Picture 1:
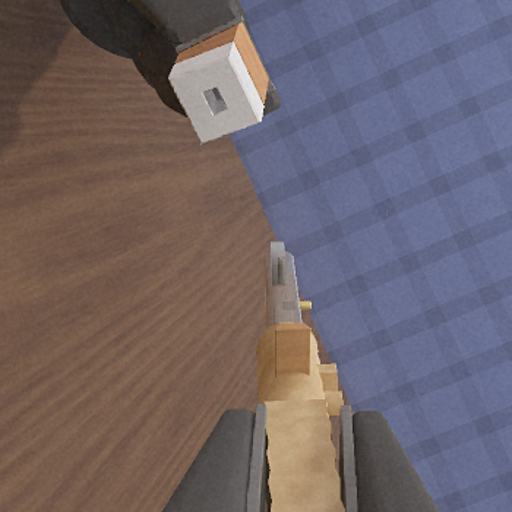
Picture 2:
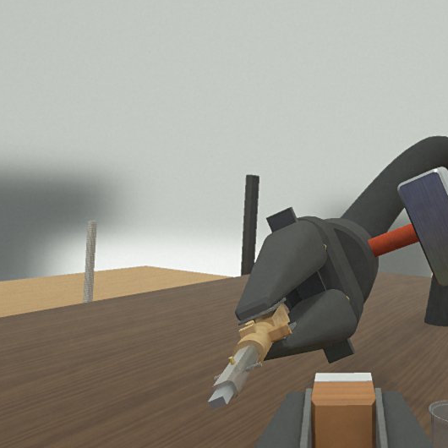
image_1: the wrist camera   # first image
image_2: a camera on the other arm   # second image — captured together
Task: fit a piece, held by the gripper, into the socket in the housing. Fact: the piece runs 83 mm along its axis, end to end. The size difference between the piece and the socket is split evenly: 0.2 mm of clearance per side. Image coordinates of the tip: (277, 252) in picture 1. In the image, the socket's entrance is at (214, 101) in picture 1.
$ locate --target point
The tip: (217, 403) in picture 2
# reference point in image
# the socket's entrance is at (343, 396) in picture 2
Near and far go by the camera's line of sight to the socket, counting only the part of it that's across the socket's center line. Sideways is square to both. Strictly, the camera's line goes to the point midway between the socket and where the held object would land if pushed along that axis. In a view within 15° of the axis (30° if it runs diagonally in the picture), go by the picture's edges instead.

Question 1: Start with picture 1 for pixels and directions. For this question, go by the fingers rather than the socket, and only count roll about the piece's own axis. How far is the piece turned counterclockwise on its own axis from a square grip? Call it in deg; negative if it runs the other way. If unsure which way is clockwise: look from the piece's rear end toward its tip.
0

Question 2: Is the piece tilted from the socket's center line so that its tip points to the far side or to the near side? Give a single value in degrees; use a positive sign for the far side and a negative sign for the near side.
7

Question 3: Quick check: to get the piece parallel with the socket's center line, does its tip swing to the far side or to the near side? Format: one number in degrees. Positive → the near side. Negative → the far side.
7

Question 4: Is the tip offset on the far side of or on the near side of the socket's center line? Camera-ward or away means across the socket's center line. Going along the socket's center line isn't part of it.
far side

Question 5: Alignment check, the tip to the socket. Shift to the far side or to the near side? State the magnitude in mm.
near side, 30 mm

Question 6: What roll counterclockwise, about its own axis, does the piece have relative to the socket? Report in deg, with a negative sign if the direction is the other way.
-23

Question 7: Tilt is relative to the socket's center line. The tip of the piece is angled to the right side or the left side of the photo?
It is angled to the left side.

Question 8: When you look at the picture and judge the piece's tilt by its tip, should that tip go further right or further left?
The tip should go further right.
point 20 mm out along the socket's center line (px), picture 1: (201, 147)
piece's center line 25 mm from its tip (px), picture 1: (283, 315)
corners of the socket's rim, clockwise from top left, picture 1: (202, 92), (216, 87), (227, 109), (213, 115)
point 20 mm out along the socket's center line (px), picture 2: (343, 376)
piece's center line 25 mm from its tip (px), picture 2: (240, 367)
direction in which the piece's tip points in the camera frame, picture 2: [-0.04, 0.08, -1.00]
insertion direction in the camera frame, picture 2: [0.01, -0.05, -1.00]
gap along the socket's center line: 2 mm
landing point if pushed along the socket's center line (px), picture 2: (215, 405)
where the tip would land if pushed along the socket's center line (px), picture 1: (277, 247)
